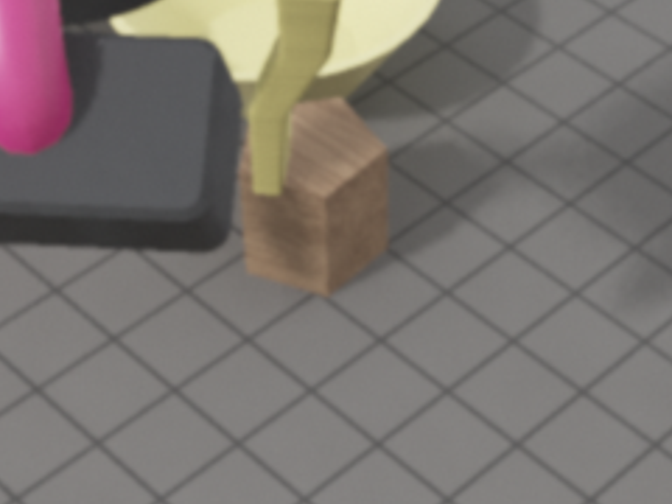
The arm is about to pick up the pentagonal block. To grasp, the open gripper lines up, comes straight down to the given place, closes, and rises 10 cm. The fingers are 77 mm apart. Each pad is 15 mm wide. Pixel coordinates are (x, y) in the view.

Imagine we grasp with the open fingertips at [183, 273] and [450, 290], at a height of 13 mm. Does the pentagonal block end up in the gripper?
No
